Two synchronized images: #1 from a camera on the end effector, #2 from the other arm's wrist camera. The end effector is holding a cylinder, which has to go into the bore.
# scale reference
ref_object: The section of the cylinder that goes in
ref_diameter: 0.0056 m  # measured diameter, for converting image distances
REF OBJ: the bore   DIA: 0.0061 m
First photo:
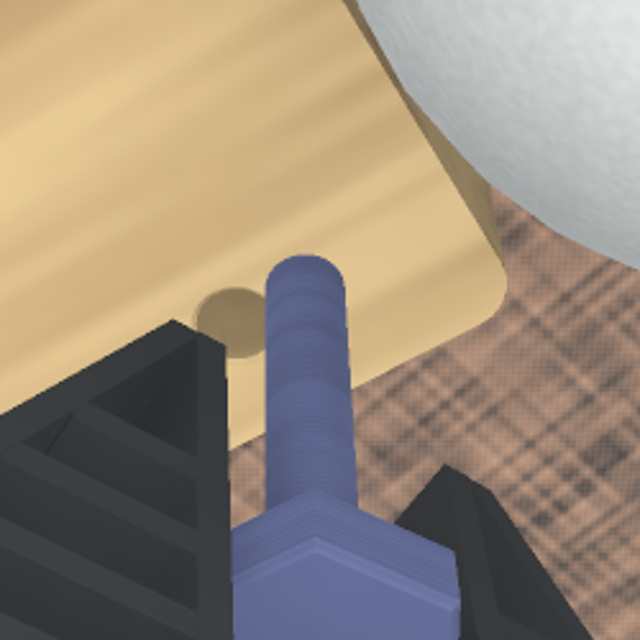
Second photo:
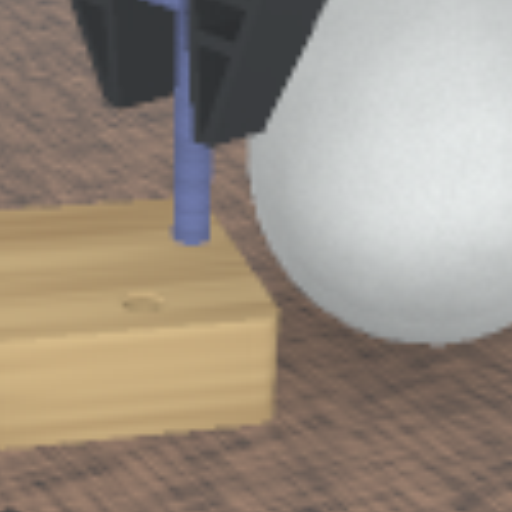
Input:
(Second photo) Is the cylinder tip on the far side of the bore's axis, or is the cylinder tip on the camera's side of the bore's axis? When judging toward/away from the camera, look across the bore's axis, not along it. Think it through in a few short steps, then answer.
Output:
The second photo: leading end at [191, 237], bore at [143, 303]
The first photo: leading end at [304, 289], bore at [236, 327]
Let g be the gap along the axis, d the offset away from the second photo's camera, and s the offset to the right in the second photo
s ≈ 7.0 mm
In the second photo it looks 9.7 mm out along the axis: 0.92 g + 0.4 d - 0.01 s = 9.7
In the first photo it looks -2.7 mm out along the axis: 0.52 g - 0.81 d - 0.27 s = -2.7
Solving: g = 8.0 mm, d = 6.1 mm
=> Far side

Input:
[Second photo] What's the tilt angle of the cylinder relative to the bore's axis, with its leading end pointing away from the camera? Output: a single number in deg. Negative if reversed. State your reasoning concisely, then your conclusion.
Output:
If it were straight, the cylinder would be seen about 68° from end-on
It's seen about 68° from end-on
Its tail end leans 68 - 68 = 0°
=> 0

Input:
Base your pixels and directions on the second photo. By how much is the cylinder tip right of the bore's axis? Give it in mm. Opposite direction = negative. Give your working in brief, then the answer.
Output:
Leading end at [191, 237], bore at [143, 303]
Gap along the axis ≈ 8.0 mm
Pushed straight in, it lands at [189, 287]
Its miss has a component of 46.0 px right
Scale that way ≈ 6.57 px/mm
Offset = 46.0 / 6.57 = 7.0 mm
=> 7.0
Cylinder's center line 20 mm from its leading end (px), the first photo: [309, 453]
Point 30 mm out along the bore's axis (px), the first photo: [231, 573]
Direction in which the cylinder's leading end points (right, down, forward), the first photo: [-0.01, -0.60, 0.80]
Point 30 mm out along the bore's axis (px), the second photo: [145, 104]
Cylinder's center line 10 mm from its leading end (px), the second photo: [192, 172]
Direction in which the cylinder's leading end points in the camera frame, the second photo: [-0.03, 0.80, 0.60]
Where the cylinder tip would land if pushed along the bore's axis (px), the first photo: [303, 234]

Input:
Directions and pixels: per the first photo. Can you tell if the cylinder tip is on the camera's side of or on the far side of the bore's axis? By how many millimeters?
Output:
7.9 mm to the camera's side
